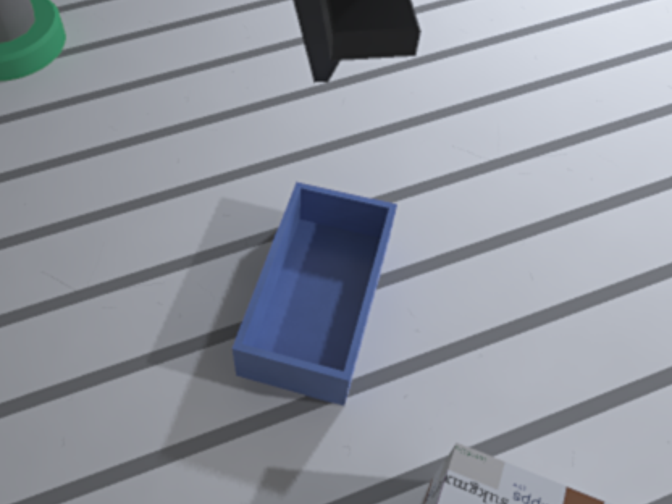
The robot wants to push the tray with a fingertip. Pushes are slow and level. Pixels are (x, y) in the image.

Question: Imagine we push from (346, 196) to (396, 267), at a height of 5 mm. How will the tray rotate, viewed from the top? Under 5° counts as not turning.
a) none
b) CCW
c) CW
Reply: c
